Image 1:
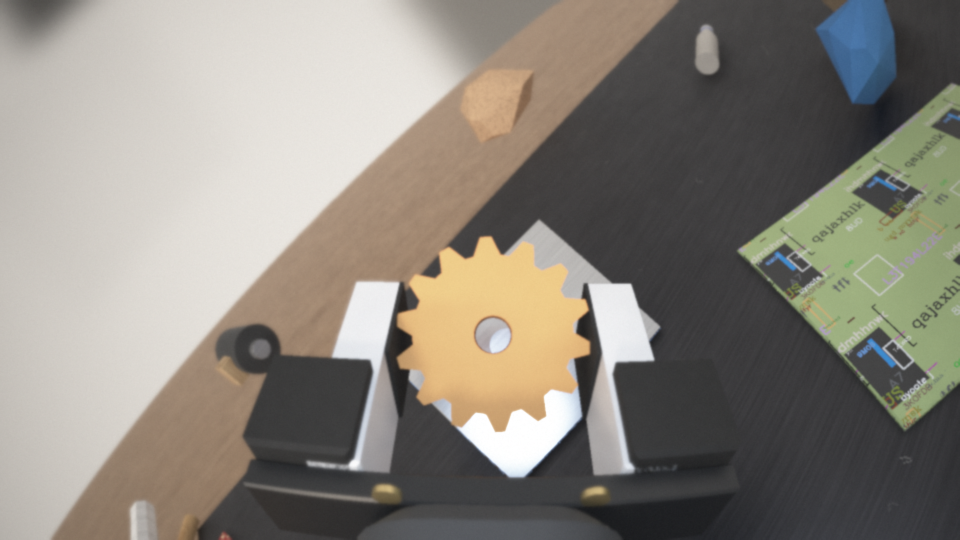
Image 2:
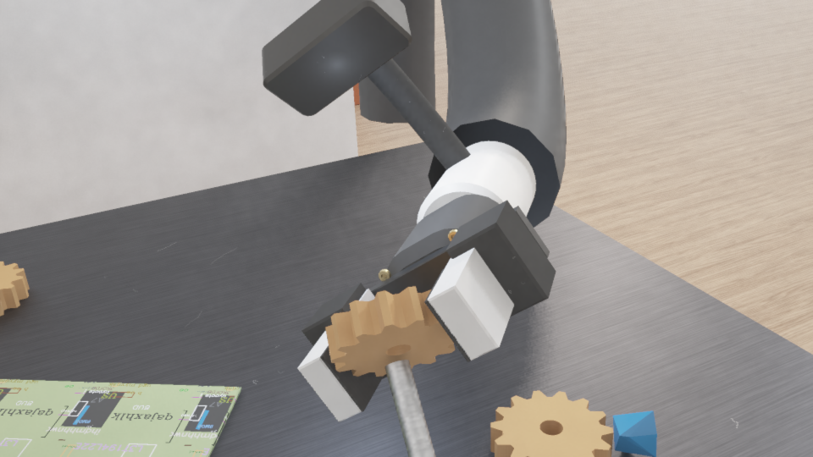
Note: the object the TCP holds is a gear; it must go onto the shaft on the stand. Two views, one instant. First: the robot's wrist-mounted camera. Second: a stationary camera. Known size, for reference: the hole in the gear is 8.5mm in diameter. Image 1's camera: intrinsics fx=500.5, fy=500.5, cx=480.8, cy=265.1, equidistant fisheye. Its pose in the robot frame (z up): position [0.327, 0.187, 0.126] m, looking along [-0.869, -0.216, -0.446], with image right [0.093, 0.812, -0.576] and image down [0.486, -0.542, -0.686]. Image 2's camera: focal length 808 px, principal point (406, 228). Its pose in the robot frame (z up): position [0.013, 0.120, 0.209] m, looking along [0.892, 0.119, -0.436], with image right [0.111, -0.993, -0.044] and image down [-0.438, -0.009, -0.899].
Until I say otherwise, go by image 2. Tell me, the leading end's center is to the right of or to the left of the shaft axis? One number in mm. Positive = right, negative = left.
1.7
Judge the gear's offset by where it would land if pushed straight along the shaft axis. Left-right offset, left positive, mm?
-1.7 mm
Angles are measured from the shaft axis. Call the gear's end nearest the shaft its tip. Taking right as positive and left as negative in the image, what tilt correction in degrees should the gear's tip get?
3°
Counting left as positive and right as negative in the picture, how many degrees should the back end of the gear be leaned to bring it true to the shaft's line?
3°
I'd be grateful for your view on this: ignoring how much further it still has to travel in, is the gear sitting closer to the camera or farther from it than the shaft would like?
closer
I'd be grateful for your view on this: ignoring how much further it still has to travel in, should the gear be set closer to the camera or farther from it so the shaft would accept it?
farther
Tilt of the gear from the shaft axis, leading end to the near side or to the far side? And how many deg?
9° to the near side
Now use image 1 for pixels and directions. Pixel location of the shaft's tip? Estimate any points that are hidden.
(506, 344)
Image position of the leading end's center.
(493, 335)
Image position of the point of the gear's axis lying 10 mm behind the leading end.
(493, 334)
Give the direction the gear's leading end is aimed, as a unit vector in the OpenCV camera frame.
[0.02, 0.15, 0.99]
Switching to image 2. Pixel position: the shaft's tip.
(396, 364)
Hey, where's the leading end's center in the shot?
(398, 350)
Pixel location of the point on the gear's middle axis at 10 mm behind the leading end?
(392, 322)
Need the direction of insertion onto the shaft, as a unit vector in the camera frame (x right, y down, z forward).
[0.26, 0.90, -0.35]
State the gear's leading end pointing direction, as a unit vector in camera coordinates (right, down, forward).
[0.21, 0.85, -0.49]
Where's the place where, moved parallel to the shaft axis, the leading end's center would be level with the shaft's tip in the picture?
(401, 360)
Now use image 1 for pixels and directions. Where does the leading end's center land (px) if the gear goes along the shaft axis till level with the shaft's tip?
(493, 337)
